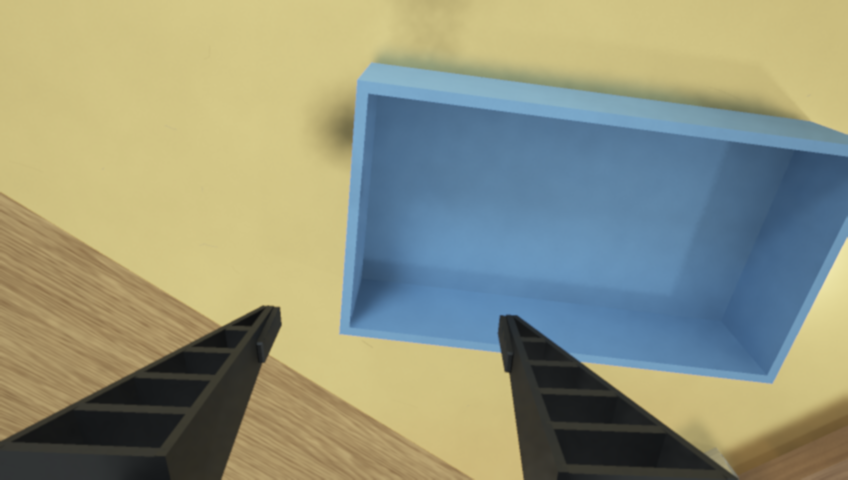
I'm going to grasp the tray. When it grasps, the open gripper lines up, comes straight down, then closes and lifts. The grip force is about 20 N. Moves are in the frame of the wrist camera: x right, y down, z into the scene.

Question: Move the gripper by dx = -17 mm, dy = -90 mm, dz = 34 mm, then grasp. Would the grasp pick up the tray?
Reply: No.

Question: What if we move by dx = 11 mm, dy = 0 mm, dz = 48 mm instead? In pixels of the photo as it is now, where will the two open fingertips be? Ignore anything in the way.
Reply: (341, 298) and (510, 305)

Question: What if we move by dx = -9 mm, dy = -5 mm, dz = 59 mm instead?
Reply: (297, 284) and (458, 290)

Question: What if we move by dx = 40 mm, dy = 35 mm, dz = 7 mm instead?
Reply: (409, 420) and (617, 428)
